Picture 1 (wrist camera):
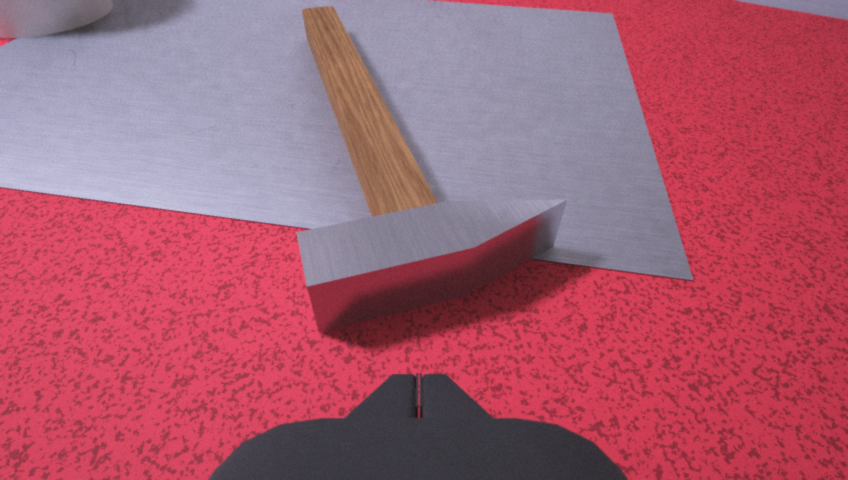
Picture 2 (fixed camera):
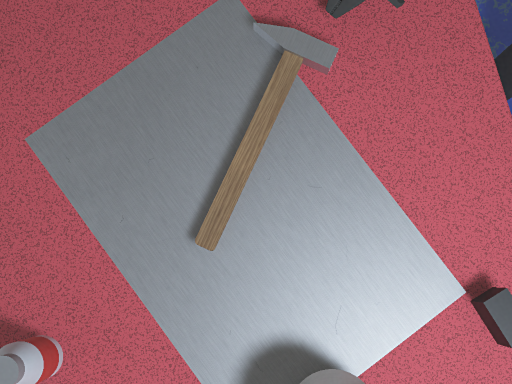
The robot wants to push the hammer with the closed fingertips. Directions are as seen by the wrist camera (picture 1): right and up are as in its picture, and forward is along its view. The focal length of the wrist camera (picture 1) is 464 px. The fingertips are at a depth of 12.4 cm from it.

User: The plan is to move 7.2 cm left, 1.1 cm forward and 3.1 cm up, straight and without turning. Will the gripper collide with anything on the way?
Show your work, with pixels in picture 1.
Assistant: Path of the gripper's tip: (419, 391) to (171, 271)
Height above the table: 1.2 cm to 2.6 cm
Nothing is in the way.
Answer: No
